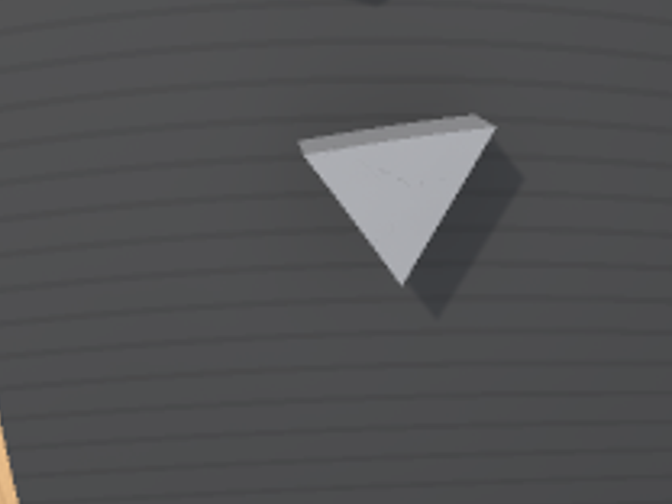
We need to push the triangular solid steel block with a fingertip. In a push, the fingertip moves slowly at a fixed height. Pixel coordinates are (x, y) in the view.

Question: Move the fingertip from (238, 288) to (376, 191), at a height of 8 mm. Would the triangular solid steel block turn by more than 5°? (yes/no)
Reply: no
